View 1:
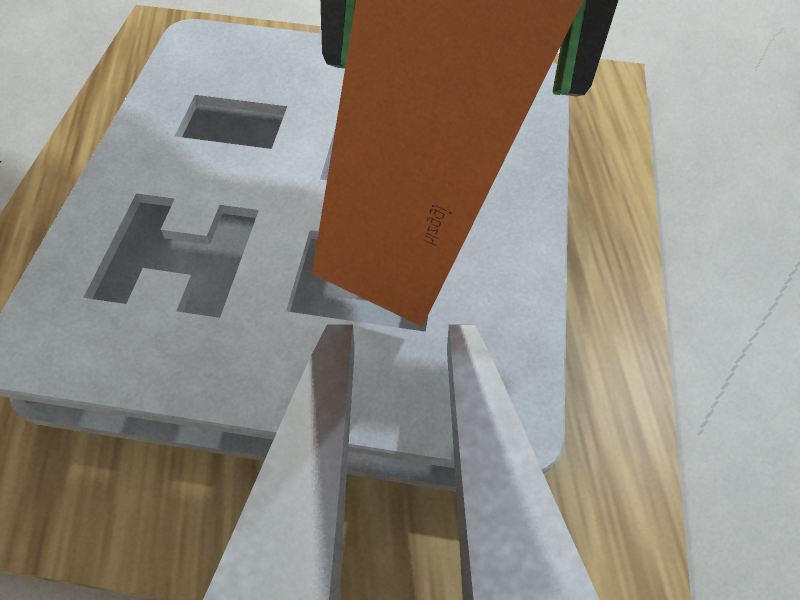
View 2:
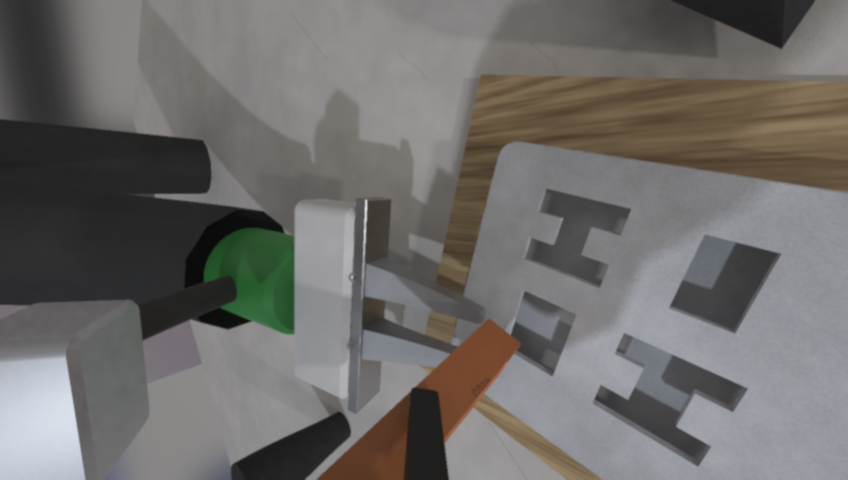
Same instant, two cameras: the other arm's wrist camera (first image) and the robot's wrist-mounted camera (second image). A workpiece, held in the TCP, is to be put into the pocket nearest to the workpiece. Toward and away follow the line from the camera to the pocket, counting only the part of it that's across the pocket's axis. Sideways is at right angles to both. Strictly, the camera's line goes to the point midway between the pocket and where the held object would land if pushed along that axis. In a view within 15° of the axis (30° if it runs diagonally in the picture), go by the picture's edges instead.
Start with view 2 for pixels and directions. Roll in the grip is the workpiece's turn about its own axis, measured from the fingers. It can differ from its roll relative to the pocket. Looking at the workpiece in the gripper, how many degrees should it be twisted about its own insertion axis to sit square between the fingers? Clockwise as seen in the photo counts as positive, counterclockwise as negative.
-14°
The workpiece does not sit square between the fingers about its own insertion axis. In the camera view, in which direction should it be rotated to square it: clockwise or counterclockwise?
Counterclockwise
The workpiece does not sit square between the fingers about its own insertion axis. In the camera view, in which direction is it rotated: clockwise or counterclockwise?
Clockwise
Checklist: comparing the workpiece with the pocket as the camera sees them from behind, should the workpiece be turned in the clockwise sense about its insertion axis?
No
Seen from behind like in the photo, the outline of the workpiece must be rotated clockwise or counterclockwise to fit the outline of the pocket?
counterclockwise
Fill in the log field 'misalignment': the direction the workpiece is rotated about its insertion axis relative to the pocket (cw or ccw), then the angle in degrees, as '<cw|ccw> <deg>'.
cw 14
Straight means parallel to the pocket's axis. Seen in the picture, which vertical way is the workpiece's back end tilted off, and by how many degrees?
Down, 5°
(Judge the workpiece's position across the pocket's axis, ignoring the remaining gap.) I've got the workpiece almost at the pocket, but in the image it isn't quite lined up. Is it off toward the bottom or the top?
top
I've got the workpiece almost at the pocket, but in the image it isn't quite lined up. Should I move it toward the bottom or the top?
bottom
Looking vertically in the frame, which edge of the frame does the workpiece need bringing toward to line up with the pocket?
The bottom edge
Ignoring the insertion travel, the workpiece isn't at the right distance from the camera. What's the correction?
Bring it closer to the camera.
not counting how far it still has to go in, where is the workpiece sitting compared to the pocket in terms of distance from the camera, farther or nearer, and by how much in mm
farther, 8 mm
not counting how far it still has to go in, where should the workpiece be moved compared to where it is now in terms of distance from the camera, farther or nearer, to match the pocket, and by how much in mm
nearer, 8 mm
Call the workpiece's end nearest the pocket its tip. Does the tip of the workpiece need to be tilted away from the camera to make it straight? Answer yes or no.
yes
